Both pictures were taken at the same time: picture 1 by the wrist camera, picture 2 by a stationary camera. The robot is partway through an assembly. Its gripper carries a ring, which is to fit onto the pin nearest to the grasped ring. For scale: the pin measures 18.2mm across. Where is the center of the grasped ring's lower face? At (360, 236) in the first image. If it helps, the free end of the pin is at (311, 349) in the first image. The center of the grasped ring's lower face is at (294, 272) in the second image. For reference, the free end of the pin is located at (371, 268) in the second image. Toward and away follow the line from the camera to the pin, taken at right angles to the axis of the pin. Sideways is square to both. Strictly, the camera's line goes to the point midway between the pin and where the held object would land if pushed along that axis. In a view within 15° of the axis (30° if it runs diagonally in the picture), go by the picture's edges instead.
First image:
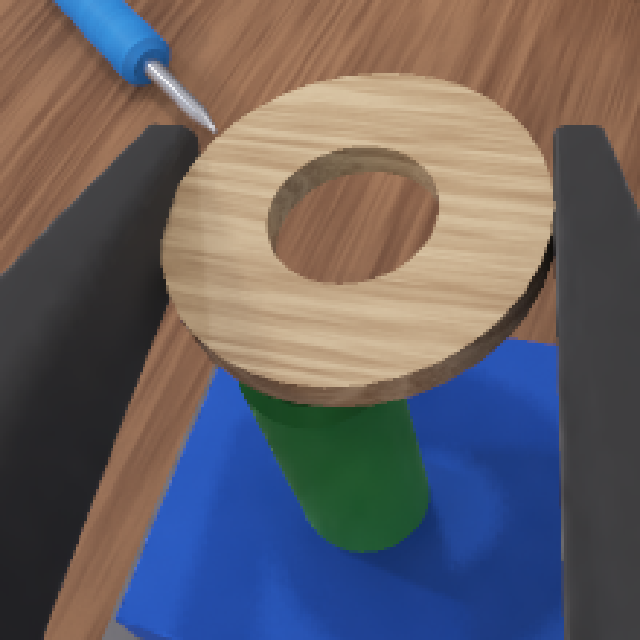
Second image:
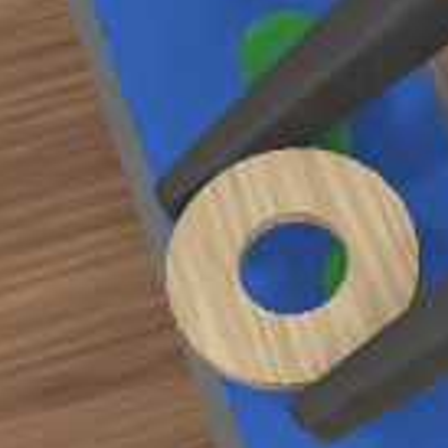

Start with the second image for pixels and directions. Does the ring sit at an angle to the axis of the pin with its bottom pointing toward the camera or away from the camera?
away
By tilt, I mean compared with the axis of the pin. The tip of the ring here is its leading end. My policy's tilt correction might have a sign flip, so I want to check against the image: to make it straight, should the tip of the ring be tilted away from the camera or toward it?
The tip should be tilted toward the camera.
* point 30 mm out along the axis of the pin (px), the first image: (252, 174)
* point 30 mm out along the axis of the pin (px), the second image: (356, 192)
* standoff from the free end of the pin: 4.5 mm
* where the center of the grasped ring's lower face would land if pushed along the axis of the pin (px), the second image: (297, 283)
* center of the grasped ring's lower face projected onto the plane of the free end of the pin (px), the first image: (365, 259)
